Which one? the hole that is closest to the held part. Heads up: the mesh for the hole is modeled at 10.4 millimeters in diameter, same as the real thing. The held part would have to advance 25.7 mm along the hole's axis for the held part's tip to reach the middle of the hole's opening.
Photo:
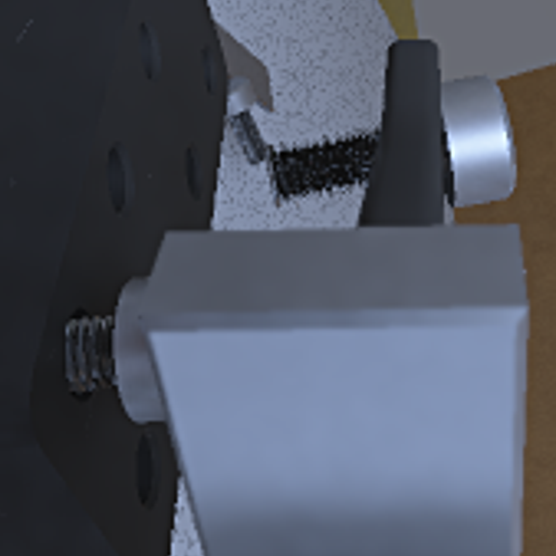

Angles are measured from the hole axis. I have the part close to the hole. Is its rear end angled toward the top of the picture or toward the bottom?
Top
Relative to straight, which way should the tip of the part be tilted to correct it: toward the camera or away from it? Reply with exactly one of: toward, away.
away
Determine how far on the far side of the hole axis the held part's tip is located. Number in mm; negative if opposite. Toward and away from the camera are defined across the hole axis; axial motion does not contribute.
-10.3
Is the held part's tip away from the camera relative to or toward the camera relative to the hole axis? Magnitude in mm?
Toward, 10.3 mm
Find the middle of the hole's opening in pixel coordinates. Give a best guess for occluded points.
(121, 179)
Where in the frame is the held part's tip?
(270, 176)
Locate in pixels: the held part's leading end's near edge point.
(268, 176)
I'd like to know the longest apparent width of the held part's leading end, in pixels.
65 px
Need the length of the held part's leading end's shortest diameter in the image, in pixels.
3 px
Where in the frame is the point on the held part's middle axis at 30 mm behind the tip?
(468, 141)
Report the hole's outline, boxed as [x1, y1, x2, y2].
[109, 147, 132, 212]
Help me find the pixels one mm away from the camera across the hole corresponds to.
2.1
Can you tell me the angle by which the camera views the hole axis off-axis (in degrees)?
72 degrees
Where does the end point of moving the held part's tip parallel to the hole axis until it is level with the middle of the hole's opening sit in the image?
(99, 193)
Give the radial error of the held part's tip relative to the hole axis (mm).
10.5 mm
